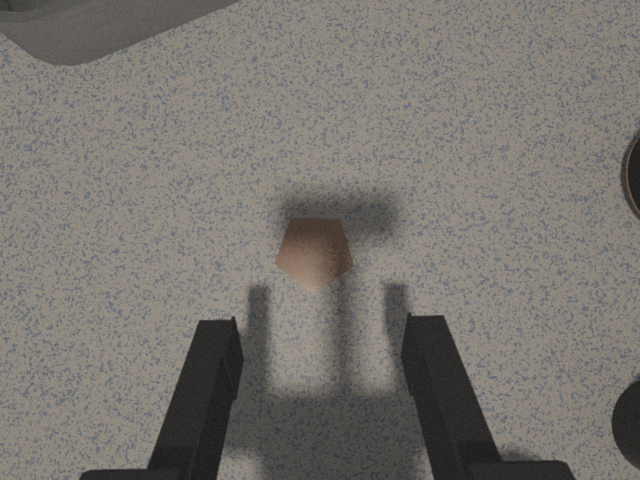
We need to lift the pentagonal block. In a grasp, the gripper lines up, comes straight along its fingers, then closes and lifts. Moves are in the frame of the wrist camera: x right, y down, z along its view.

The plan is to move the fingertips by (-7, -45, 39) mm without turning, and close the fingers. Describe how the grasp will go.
It's held firmly, and lifts cleanly.

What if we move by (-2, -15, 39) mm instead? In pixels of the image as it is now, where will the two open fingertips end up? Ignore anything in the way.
(254, 280) and (378, 278)

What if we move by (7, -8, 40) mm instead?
(275, 295) and (397, 292)
